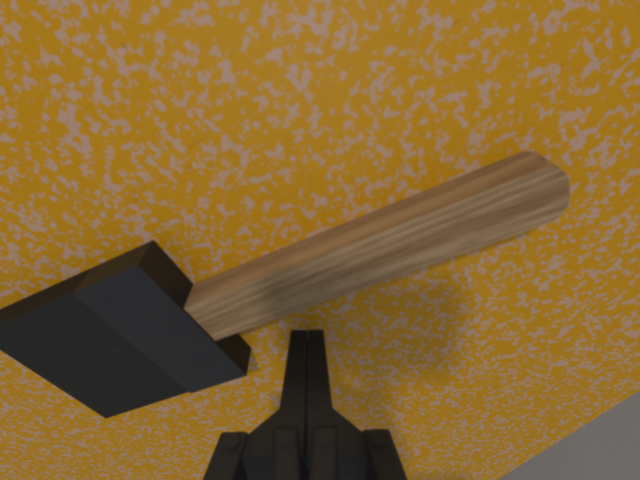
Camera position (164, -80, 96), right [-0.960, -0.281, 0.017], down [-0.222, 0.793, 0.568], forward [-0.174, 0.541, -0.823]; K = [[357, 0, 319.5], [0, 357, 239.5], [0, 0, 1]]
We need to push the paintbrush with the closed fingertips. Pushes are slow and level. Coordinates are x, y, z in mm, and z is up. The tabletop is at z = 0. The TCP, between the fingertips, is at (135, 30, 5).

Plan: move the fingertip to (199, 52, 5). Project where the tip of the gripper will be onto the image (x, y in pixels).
(136, 355)

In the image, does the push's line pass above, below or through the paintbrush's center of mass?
Below it

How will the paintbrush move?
It slides, and turns clockwise by about 25° (seen from above).
